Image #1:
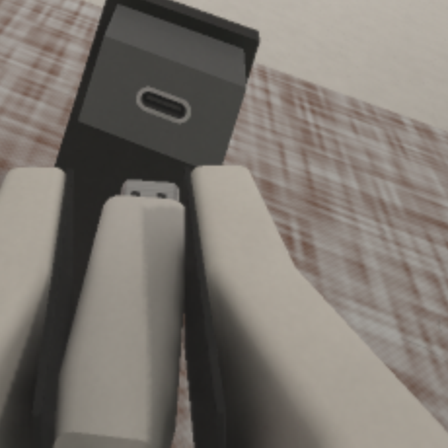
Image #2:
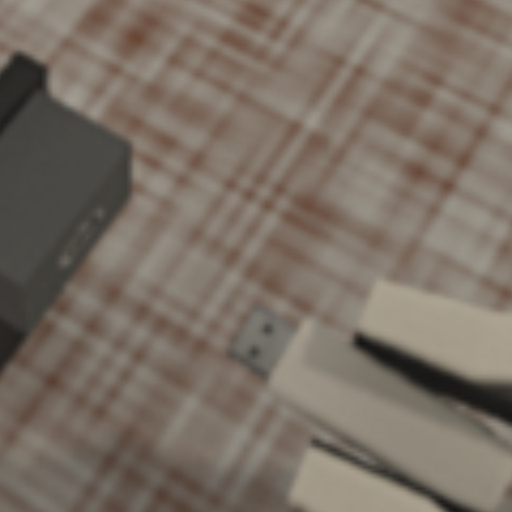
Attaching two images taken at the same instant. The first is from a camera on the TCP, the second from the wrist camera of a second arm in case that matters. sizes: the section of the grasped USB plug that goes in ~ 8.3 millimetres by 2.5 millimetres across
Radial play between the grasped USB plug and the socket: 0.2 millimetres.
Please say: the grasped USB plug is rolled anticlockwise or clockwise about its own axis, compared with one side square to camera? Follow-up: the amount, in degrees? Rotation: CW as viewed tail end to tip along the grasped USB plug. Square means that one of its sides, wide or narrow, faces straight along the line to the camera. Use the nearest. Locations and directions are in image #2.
Can't tell exactly from this view: somewhere between 28 deg clockwise and 5 deg anticlockwise. I'd look again from closer, or from another side.
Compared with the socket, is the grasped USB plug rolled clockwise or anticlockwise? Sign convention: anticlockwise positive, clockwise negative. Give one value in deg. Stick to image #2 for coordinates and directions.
17
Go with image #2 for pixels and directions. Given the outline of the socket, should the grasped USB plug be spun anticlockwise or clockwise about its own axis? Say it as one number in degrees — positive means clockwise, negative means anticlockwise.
17
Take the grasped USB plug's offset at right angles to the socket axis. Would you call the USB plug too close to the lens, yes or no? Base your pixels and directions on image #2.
Yes
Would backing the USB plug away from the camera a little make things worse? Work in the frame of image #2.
No
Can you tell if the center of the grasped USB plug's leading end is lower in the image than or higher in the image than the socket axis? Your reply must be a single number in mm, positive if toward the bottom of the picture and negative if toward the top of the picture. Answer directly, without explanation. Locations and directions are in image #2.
0
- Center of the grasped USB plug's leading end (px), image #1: (150, 189)
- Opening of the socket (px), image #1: (163, 104)
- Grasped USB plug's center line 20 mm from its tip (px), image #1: (133, 296)
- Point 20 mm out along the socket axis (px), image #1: (152, 169)
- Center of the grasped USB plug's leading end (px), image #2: (241, 329)
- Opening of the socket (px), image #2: (82, 236)
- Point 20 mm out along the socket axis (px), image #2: (199, 308)
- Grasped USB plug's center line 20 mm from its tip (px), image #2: (370, 407)
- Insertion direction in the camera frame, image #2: [-0.83, -0.46, 0.32]
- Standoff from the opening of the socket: 27 mm
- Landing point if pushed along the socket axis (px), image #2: (81, 233)
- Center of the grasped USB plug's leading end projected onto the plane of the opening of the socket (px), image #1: (165, 98)
